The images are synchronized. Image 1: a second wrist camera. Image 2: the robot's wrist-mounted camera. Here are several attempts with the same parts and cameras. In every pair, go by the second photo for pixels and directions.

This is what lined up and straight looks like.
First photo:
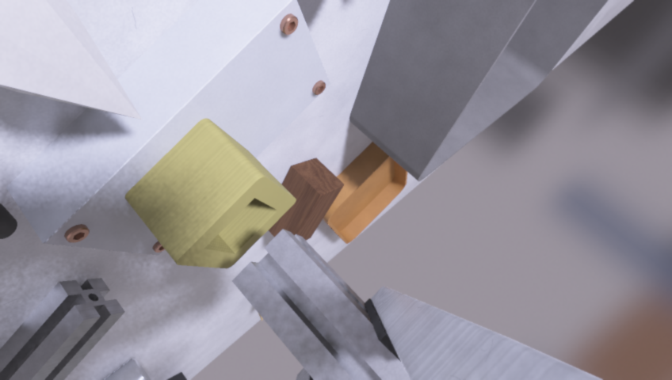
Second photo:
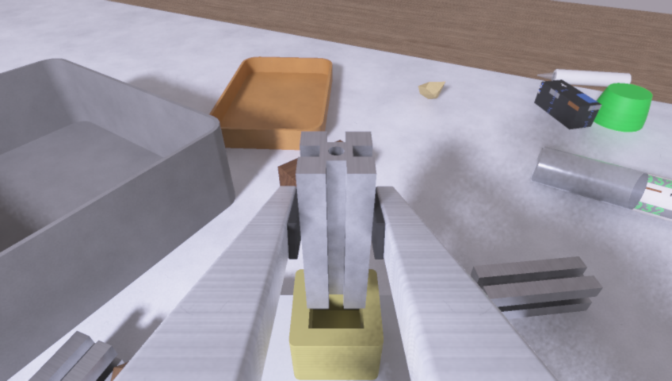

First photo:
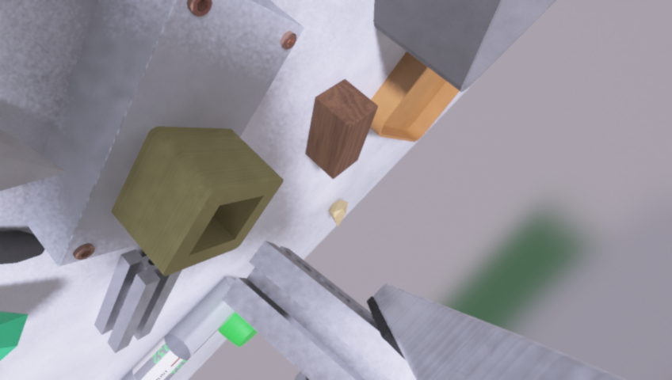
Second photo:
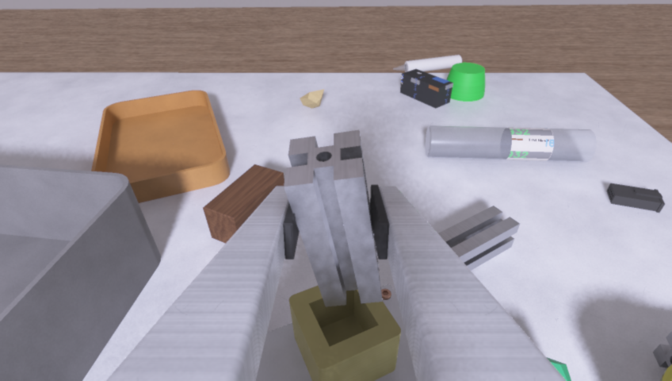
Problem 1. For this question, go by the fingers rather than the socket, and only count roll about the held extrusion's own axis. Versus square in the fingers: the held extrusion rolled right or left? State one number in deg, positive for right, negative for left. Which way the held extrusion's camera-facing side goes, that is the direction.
0
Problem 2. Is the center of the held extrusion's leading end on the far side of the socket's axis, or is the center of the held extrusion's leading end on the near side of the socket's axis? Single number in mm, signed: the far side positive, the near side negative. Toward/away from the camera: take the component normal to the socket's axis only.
3
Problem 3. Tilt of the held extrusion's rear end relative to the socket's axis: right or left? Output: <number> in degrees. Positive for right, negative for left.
-8
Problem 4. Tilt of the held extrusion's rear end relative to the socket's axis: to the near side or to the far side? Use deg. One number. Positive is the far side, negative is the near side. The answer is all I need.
-6
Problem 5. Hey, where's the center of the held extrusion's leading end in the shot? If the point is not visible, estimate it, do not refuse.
(352, 279)
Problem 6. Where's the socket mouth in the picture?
(342, 314)
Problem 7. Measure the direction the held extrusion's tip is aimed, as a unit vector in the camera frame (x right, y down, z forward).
[0.16, 0.72, 0.68]

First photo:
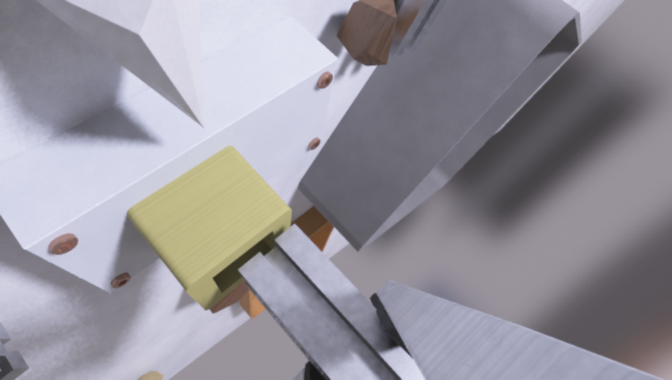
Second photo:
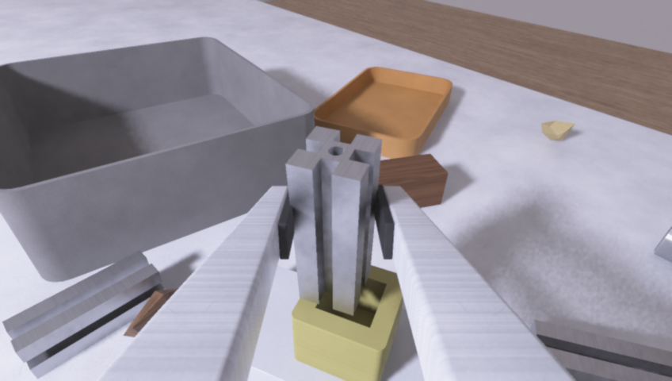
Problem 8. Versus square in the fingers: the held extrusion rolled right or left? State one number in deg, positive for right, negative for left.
-21
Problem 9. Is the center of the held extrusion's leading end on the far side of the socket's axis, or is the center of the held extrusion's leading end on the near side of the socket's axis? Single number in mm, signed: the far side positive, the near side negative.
2
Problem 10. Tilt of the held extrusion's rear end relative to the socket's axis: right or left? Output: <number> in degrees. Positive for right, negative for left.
-1
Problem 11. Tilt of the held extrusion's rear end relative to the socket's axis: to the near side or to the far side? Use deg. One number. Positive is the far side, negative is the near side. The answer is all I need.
-4
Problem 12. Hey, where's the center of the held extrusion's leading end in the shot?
(336, 284)
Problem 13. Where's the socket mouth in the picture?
(352, 295)
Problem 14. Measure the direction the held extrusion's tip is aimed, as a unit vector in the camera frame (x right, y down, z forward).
[0.00, 0.77, 0.64]
